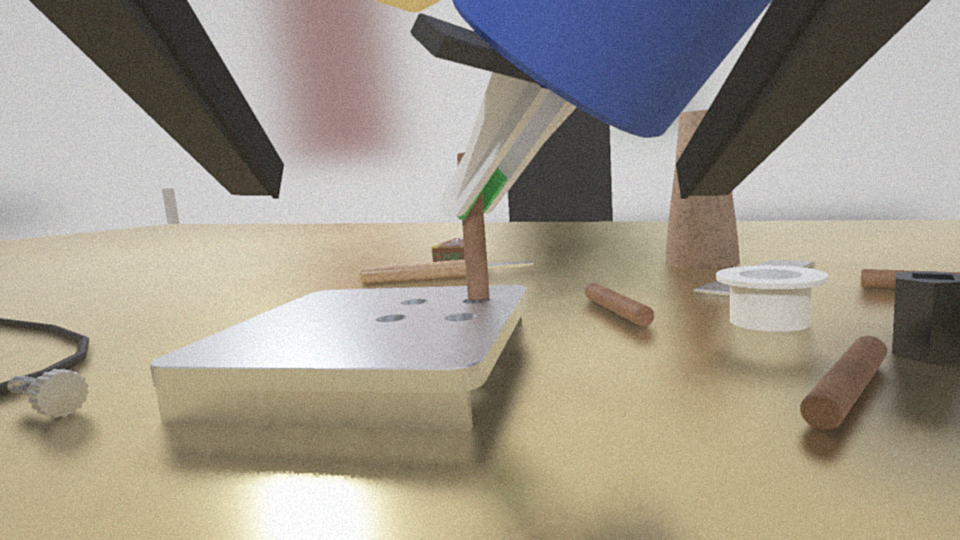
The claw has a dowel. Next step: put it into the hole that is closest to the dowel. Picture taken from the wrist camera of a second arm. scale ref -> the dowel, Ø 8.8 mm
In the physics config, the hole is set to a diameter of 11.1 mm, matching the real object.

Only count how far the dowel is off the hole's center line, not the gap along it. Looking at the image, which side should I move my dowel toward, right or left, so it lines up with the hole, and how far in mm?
Left, 1.0 mm
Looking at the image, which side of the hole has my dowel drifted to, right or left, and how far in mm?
Right, 1.0 mm
